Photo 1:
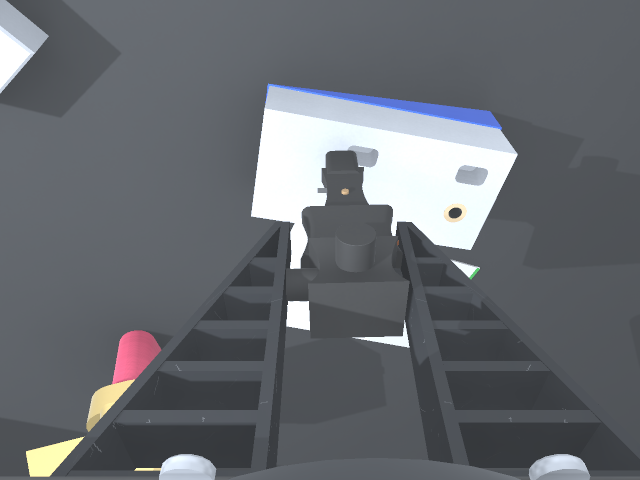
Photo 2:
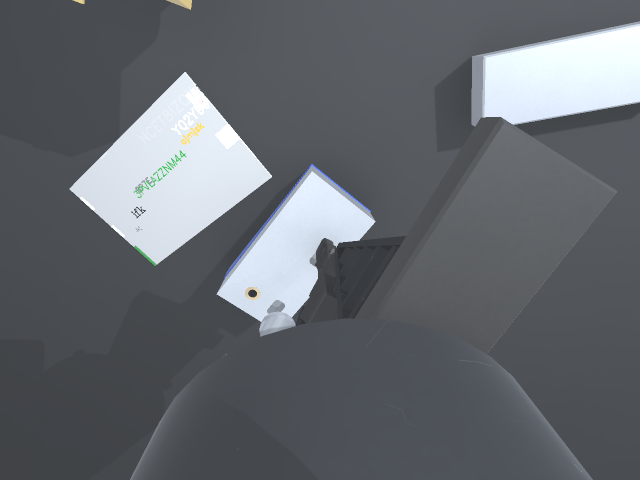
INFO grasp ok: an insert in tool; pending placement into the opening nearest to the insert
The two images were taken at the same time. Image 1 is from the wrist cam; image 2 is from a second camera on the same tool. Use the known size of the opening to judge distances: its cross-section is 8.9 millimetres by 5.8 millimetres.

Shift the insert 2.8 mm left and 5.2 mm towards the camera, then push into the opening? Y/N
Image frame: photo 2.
No. That move goes the wrong way. Twist the insert 12.0° clockwise, as seen from its back end. Shift the insert 2.8 mm left and 5.2 mm away from the camera. Then slide it straight in.
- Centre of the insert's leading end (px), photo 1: (340,159)
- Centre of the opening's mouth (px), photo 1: (361,156)
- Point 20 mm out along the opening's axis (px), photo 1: (368,194)
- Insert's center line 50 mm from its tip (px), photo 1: (353,276)
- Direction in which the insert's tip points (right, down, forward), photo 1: [-0.02, -0.61, 0.79]
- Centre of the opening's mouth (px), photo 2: (318,258)
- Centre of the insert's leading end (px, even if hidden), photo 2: (324,247)
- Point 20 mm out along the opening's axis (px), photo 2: (320,278)
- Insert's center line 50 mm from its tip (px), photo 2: (331,310)
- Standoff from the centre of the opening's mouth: 0.9 mm
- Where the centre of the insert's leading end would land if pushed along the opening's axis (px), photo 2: (324,246)
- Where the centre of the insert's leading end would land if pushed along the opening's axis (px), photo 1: (340,157)

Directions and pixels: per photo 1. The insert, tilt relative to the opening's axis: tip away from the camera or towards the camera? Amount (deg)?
Away, 0.7°
